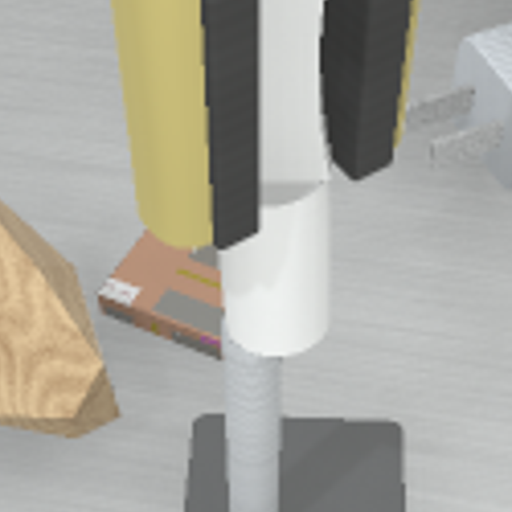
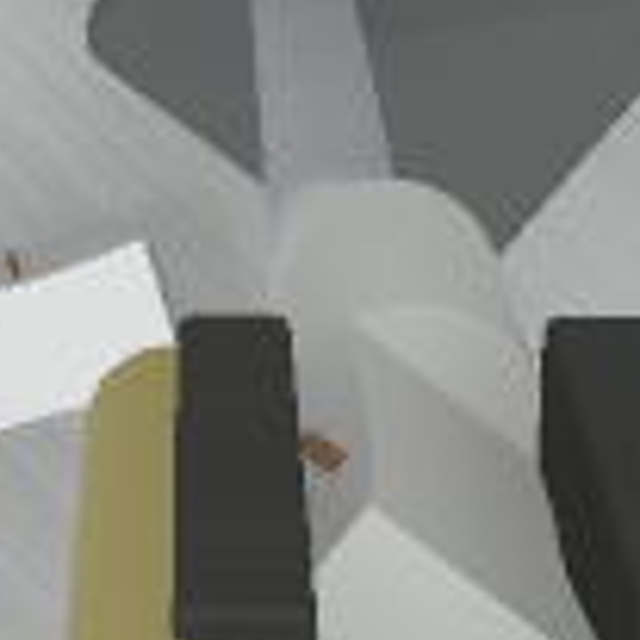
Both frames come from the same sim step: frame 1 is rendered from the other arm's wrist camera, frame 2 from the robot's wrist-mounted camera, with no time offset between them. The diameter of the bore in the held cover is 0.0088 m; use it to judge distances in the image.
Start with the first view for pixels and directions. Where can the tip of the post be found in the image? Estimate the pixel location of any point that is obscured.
(251, 325)
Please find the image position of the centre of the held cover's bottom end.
(278, 319)
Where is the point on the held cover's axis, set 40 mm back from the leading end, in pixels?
(262, 33)
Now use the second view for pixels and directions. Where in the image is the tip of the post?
(339, 243)
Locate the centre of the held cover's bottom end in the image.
(384, 288)
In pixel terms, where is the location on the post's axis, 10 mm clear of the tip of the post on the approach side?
(349, 309)
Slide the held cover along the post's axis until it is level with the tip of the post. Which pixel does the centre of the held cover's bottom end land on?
(382, 279)
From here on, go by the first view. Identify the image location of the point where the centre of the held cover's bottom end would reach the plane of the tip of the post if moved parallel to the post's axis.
(278, 327)
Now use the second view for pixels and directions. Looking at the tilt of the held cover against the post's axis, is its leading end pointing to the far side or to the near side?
far side
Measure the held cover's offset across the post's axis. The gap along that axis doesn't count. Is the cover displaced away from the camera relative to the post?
Yes
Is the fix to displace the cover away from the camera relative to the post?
No
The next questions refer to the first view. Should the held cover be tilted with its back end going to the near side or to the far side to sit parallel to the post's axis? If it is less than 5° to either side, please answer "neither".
neither
